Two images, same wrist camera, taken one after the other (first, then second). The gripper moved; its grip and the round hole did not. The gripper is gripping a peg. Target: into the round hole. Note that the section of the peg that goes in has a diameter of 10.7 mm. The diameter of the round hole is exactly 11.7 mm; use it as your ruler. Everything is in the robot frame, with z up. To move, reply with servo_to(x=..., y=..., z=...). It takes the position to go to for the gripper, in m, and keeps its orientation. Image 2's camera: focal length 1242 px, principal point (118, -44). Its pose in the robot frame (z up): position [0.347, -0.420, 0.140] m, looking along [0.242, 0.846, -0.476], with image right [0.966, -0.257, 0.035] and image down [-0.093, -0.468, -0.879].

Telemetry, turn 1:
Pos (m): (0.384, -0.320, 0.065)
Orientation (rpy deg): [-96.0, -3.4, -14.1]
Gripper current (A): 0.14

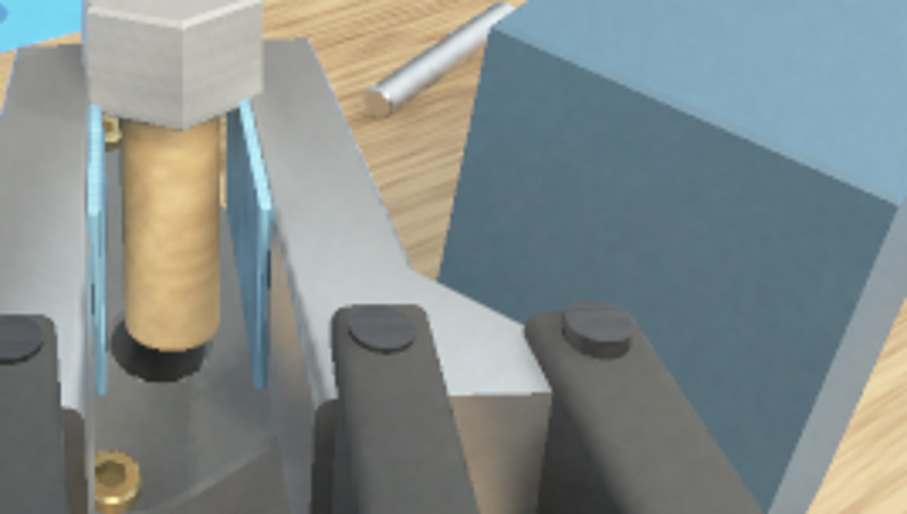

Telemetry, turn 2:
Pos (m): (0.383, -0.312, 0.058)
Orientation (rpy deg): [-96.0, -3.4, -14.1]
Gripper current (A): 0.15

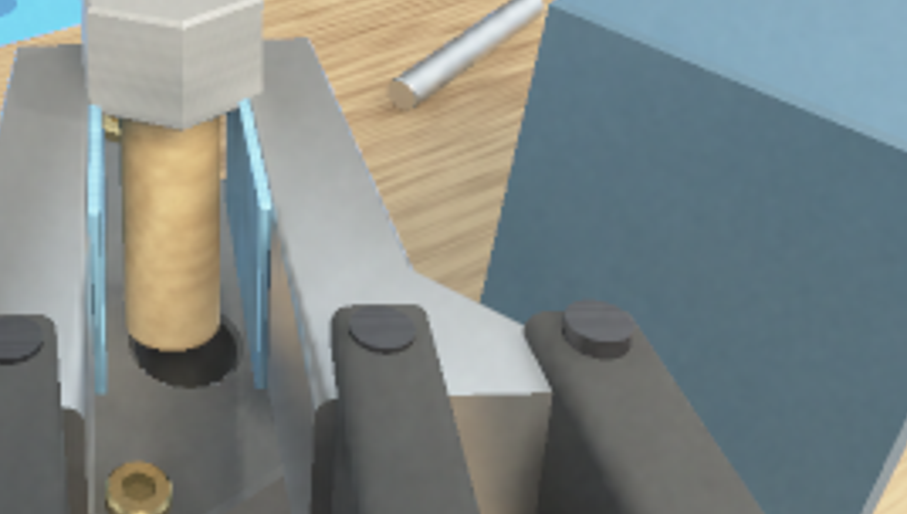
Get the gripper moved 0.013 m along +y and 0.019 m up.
servo_to(x=0.383, y=-0.299, z=0.077)
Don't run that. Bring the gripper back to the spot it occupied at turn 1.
servo_to(x=0.384, y=-0.320, z=0.065)
